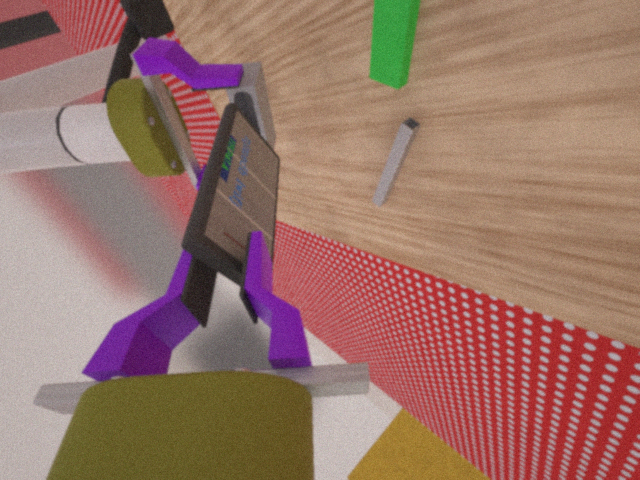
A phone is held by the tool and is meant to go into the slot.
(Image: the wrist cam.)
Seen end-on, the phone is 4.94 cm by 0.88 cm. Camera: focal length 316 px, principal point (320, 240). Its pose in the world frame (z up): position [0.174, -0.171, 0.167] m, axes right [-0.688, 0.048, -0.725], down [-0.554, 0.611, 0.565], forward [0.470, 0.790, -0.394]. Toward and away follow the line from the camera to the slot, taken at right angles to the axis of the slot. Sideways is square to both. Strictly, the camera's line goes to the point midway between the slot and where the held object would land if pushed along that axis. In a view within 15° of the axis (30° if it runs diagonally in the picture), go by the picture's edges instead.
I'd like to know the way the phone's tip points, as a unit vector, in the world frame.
[0.75, 0.05, -0.65]
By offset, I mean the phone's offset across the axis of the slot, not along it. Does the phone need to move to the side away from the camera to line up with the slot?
Yes
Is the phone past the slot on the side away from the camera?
No
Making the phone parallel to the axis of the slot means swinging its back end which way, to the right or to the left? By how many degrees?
left, 2.0 degrees
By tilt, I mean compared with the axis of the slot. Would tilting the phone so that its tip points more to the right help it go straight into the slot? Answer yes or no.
yes
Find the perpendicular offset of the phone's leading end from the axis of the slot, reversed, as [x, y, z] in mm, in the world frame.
[4.1, 7.0, 4.9]
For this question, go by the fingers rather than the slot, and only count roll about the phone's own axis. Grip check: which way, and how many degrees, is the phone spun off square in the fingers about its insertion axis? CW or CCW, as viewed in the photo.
CCW 26.2°
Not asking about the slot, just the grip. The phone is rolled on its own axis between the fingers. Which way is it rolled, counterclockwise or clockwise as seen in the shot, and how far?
Counterclockwise, 26.2°
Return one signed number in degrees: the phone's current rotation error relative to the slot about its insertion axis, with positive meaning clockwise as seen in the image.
-26.2
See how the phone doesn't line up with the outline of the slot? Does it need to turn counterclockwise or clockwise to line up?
clockwise
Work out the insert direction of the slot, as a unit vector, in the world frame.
[0.73, 0.05, -0.68]
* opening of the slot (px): (251, 129)
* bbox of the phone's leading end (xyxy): [226, 103, 278, 162]
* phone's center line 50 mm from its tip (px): (245, 185)
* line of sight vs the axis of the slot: 32.0 degrees
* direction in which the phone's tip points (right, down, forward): [-0.04, -0.76, 0.65]
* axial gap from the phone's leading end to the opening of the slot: 19.9 mm
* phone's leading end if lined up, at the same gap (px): (246, 145)
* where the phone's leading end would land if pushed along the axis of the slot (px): (258, 119)
